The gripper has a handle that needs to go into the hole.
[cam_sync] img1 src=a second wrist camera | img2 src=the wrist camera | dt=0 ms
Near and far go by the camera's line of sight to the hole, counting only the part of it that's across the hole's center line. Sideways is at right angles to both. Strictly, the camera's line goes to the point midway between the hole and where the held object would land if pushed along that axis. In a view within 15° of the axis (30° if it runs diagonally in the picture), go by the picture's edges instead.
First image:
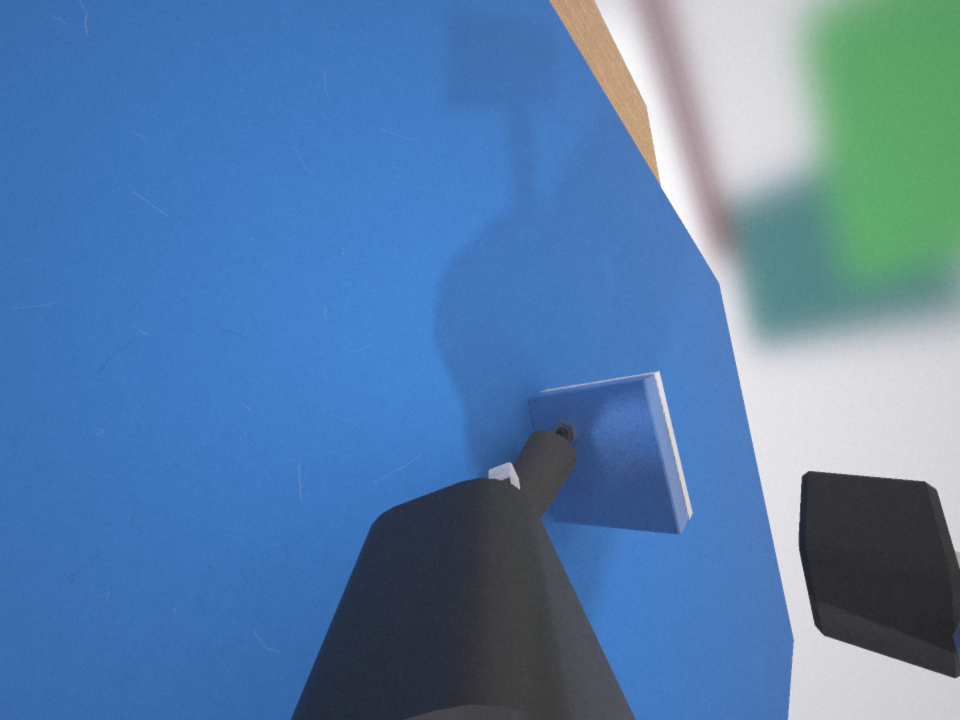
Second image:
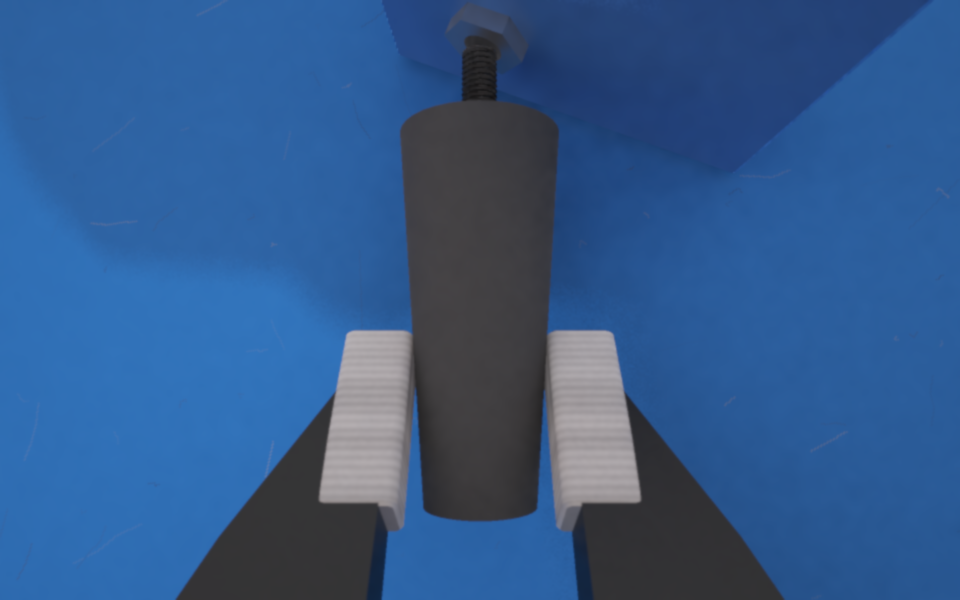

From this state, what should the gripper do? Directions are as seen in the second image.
Tilt the handle's rear end 21° to the left and 5° further from the camera, pivoting on its tip. Then slide it straight in.
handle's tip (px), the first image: [561, 433]
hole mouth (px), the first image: [562, 433]
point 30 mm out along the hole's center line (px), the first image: [532, 450]
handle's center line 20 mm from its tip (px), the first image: [546, 458]
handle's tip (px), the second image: [479, 53]
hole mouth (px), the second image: [482, 48]
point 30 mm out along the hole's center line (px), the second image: [414, 210]
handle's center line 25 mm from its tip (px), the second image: [479, 198]
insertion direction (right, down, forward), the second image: [0.37, -0.92, 0.10]
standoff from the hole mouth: 1 mm
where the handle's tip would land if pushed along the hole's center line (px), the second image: [481, 47]
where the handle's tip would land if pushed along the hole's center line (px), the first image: [562, 433]
